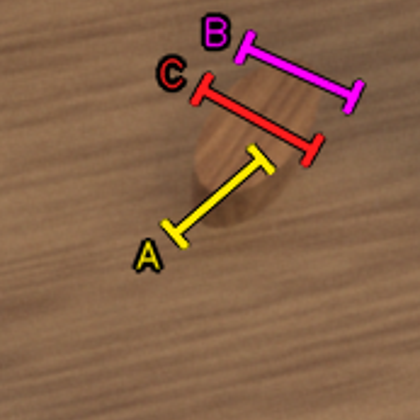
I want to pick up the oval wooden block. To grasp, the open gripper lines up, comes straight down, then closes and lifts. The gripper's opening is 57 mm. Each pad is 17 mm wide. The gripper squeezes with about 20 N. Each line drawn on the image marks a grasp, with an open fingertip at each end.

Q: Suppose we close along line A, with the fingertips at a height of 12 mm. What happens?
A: A finger hits the oval wooden block on the way in.
